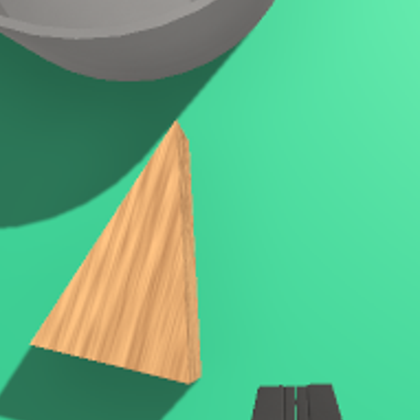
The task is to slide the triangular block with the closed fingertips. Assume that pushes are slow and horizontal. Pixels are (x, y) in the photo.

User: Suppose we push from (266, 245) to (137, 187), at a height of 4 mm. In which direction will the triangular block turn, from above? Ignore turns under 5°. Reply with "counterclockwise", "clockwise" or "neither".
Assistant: counterclockwise
